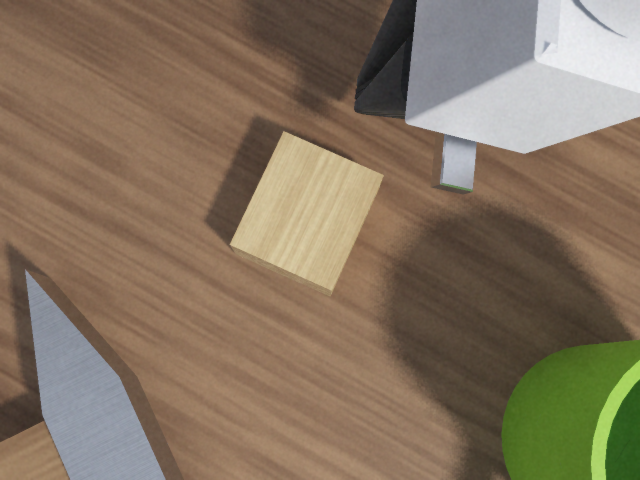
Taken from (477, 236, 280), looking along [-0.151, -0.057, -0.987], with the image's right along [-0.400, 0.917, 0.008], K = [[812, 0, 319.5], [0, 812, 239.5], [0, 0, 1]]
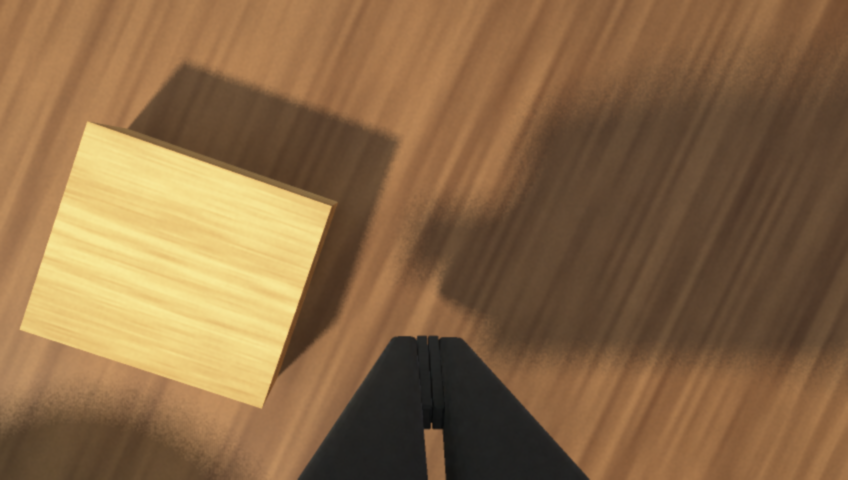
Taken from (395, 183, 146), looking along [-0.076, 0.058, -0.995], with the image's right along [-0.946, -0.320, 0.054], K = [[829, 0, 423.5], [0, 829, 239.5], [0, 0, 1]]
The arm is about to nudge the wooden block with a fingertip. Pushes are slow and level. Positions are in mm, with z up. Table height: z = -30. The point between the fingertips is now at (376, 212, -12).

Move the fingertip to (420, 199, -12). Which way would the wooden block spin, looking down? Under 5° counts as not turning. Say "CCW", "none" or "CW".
CCW

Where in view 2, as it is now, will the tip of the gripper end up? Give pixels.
(229, 211)
